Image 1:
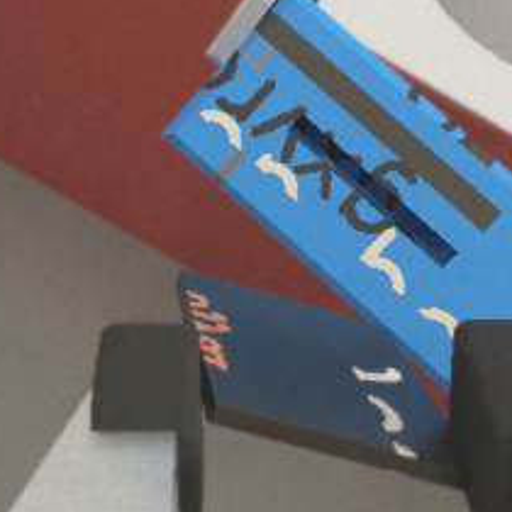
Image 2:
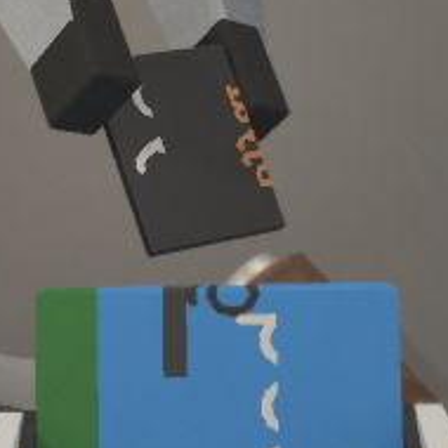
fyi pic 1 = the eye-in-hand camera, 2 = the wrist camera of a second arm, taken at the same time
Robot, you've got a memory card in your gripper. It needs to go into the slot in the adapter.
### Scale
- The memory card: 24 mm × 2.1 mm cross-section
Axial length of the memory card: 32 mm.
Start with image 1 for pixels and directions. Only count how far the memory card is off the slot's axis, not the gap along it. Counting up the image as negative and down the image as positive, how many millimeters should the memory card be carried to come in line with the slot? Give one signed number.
-12 mm
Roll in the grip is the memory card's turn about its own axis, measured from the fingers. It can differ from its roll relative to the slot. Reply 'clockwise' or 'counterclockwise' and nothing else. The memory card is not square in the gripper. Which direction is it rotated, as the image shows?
clockwise
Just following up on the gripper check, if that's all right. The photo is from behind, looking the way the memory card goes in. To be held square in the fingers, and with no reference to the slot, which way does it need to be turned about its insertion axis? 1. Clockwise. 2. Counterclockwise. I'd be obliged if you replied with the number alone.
2
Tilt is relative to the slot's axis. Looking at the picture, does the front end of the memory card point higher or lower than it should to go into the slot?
higher
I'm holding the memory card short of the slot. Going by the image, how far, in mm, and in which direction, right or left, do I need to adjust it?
10 mm, right
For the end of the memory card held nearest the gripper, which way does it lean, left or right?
right
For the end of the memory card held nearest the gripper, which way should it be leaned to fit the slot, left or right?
left
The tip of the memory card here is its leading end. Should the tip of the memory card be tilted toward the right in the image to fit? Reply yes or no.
yes
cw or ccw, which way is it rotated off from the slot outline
ccw
